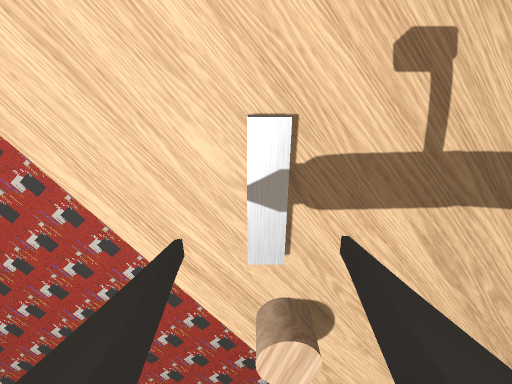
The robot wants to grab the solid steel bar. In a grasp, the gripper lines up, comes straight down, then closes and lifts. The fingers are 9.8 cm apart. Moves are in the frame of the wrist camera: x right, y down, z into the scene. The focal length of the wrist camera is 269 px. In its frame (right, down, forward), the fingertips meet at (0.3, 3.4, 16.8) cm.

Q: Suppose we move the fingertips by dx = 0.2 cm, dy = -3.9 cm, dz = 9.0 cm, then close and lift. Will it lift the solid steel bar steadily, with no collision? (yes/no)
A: yes

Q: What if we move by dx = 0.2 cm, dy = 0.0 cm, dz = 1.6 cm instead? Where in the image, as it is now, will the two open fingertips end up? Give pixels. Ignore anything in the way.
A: (192, 242) and (335, 239)

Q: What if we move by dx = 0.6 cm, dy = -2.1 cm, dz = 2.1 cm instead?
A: (200, 211) and (339, 208)

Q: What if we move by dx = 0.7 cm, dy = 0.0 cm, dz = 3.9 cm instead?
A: (206, 236) and (333, 234)

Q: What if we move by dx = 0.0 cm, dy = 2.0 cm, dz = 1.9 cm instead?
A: (190, 270) and (331, 268)
